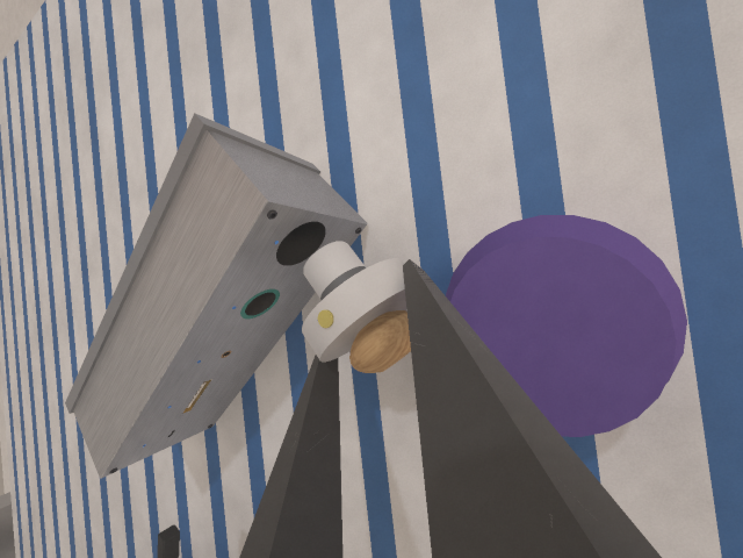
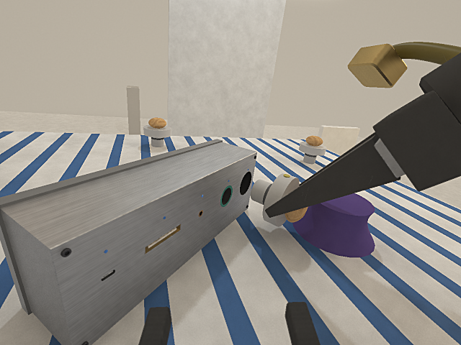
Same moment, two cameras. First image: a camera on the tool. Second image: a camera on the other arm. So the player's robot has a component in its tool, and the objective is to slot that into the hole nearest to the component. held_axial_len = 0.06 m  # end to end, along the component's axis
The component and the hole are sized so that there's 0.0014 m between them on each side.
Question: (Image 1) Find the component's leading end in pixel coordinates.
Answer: x=325, y=258
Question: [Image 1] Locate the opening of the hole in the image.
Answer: x=301, y=244
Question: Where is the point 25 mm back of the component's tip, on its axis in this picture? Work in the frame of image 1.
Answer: x=354, y=298
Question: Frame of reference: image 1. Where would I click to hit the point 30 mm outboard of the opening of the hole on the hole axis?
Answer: x=338, y=286
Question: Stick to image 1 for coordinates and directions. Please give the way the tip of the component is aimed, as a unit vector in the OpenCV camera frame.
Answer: [-0.58, -0.76, 0.30]
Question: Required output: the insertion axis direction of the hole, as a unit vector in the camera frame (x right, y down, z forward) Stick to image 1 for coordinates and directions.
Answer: [-0.63, -0.70, 0.34]
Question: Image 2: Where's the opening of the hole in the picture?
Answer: x=245, y=183
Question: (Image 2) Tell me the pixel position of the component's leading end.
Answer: x=256, y=189
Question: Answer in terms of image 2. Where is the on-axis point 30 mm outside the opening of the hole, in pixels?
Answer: x=269, y=191
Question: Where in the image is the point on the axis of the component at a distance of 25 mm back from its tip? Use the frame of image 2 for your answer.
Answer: x=275, y=197
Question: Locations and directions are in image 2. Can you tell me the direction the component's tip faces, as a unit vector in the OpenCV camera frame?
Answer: [-0.80, -0.32, 0.50]
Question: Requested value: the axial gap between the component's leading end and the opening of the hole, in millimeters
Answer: 13
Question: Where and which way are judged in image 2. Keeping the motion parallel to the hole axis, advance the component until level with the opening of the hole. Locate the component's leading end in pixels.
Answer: x=246, y=186
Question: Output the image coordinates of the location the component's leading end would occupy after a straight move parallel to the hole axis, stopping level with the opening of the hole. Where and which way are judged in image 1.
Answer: x=310, y=241
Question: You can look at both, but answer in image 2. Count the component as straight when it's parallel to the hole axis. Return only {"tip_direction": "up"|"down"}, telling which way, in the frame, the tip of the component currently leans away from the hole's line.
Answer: {"tip_direction": "up"}
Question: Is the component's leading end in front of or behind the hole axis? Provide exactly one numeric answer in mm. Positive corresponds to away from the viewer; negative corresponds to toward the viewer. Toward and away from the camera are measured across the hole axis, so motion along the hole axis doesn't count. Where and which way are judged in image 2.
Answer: 4
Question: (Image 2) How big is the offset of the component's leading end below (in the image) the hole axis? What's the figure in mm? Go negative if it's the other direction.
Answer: 3
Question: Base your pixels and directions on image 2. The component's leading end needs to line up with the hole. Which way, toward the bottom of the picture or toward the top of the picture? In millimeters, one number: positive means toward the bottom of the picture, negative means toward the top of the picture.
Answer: -3
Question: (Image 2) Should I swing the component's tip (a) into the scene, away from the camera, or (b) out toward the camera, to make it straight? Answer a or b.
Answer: b
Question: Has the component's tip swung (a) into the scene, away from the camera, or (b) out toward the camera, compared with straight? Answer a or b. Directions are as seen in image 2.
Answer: a
